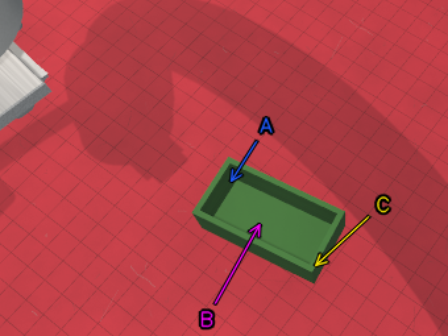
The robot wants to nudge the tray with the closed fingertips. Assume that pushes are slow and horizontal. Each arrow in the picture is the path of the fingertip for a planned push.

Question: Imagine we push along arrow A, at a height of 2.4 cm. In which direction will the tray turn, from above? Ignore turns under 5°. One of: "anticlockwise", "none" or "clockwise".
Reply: anticlockwise
